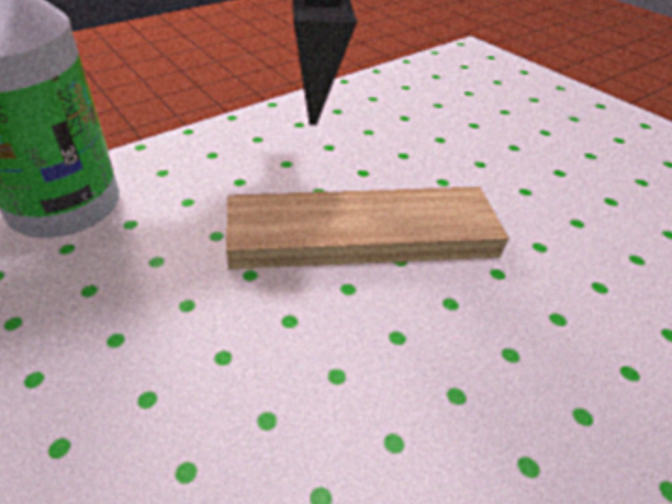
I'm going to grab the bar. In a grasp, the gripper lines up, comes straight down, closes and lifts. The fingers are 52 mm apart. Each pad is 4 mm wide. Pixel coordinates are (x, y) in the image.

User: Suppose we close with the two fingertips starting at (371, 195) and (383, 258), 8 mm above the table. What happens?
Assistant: It's held firmly, and lifts cleanly.
